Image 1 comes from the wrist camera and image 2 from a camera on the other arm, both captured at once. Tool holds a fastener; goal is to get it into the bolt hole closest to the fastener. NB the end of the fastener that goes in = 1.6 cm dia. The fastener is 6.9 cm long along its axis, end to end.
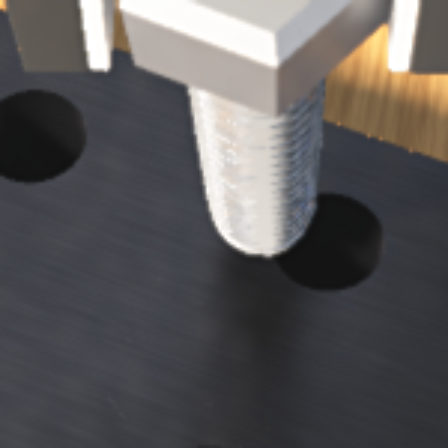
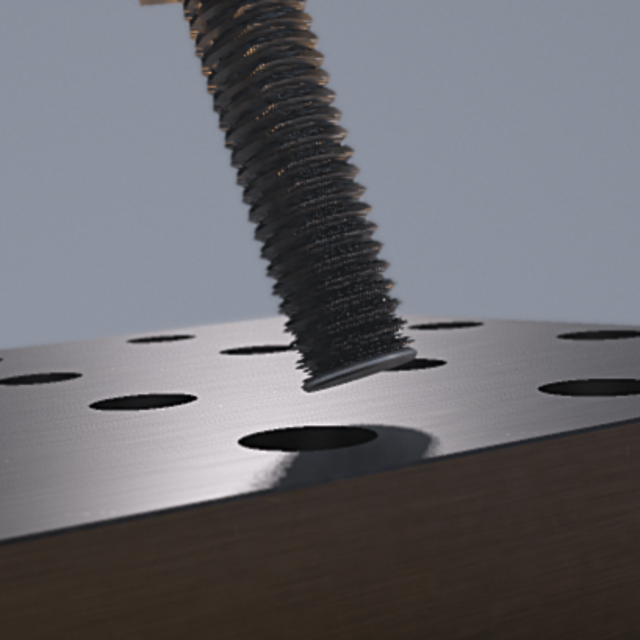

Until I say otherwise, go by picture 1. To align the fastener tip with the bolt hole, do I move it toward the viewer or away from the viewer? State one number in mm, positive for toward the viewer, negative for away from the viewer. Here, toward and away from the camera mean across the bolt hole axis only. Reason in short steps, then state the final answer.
Picture 1: tip at (262, 201), bolt hole at (327, 241)
Picture 2: tip at (360, 375), bolt hole at (307, 437)
Let g be the gap along the axis, d the offset away from picture 1's camera, and s the offset to the right in picture 1
s ≈ -10.3 mm
In picture 1 it looks 4.6 mm out along the axis: 0.61 g + 0.79 d + 0.04 s = 4.6
In picture 2 it looks 7.7 mm out along the axis: 0.98 g - 0.11 d - 0.14 s = 7.7
Solving: g = 6.5 mm, d = 1.3 mm
Answer: 1.3
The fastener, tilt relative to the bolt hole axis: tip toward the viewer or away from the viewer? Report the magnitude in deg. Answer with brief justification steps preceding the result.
If it were straight, the fastener would be seen about 39° from end-on
It's seen about 21° from end-on
Its back end leans 39 - 21 = 18° toward the viewer, so its tip points away from the viewer
Answer: Away, 18 deg
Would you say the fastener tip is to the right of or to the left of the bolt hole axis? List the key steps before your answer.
Tip at (262, 201), bolt hole at (327, 241)
Gap along the axis ≈ 6.5 mm
Pushed straight in, it lands at (262, 231)
Its miss has a component of 66.3 px to the left
Scale that way ≈ 6.46 px/mm
Offset = 66.3 / 6.46 = 10.3 mm
Answer: Left
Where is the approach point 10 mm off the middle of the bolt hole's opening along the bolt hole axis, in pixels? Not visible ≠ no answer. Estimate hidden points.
(332, 195)
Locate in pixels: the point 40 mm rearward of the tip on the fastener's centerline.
(256, 60)
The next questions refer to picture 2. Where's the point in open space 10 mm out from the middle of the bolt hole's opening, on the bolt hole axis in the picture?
(303, 358)
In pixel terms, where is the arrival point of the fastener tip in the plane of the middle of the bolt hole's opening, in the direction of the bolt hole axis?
(362, 424)
